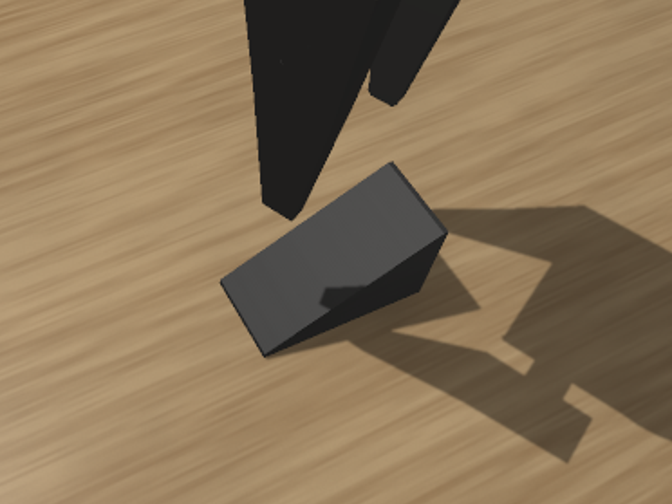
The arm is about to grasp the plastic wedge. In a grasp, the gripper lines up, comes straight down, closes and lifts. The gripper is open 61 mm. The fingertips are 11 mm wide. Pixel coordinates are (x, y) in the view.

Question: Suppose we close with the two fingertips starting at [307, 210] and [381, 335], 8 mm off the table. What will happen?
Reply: It's held firmly, and lifts cleanly.
